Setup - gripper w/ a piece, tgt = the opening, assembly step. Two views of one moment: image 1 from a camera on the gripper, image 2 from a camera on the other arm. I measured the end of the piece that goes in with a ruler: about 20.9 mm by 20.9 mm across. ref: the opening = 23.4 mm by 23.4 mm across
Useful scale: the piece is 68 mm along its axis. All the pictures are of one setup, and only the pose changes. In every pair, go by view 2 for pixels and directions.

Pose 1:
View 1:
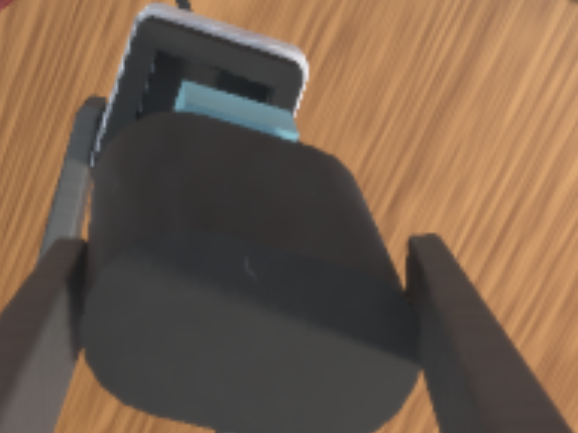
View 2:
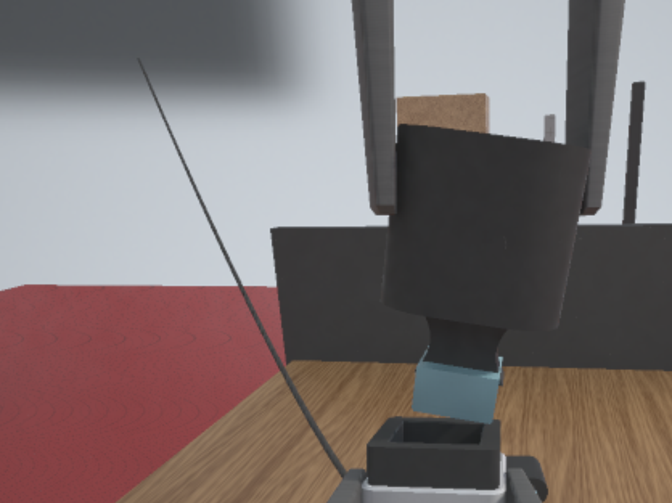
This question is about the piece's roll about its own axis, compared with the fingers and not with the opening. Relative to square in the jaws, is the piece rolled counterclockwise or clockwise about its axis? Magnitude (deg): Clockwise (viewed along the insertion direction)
clockwise, 20°
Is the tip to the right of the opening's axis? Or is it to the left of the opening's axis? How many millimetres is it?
right, 5 mm
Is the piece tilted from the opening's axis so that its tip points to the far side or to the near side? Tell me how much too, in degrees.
far side, 9°
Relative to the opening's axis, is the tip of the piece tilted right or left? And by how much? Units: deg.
left, 7°
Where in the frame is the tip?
(455, 404)
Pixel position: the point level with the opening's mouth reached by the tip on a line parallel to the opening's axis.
(455, 432)

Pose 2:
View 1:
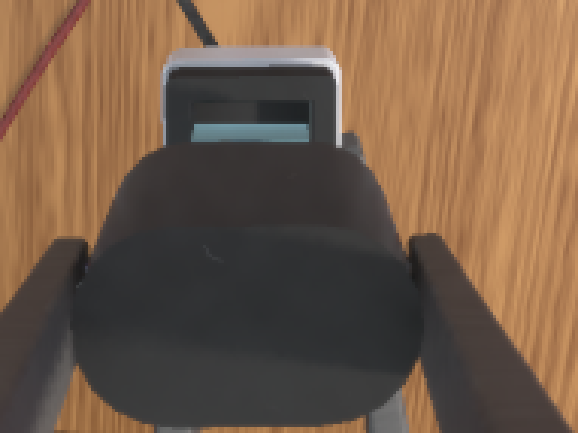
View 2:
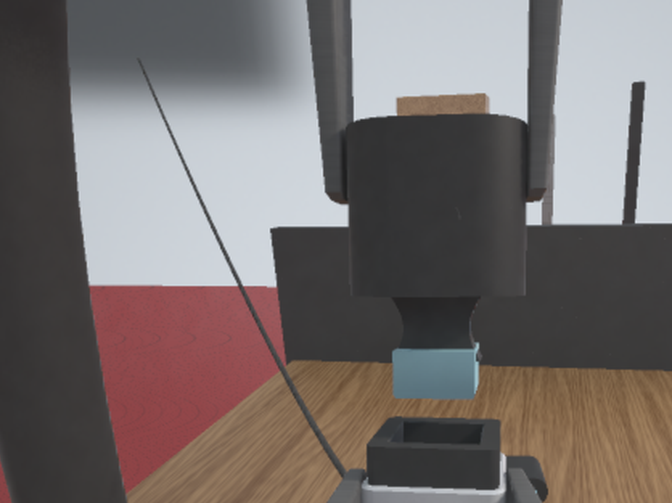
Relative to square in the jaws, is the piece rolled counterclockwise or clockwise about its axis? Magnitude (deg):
0°
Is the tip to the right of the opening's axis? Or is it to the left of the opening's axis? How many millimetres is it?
0 mm
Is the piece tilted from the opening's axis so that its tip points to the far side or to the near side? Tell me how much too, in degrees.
0°
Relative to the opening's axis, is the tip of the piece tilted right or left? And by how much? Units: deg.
0°
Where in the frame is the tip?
(438, 391)
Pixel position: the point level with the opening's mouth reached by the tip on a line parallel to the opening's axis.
(438, 431)

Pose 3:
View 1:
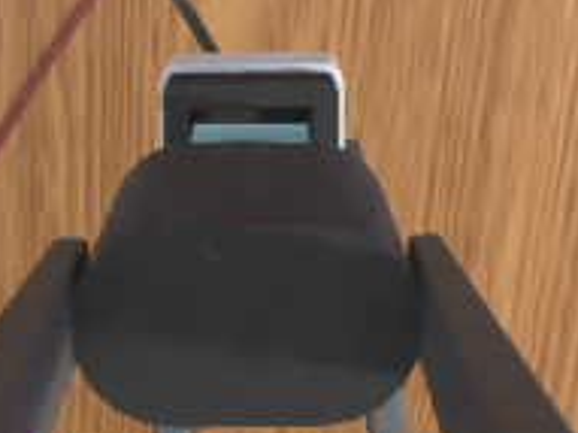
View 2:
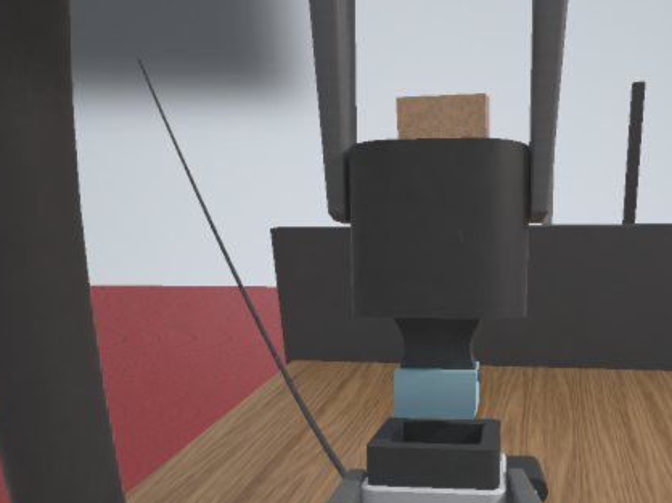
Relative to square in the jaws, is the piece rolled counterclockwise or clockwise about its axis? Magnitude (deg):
0°
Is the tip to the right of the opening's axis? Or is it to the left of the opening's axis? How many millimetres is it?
0 mm
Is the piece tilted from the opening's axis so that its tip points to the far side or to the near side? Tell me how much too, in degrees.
0°
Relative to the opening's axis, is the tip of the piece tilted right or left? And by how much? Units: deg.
0°
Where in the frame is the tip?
(438, 410)
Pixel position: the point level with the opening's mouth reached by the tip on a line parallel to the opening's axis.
(438, 431)
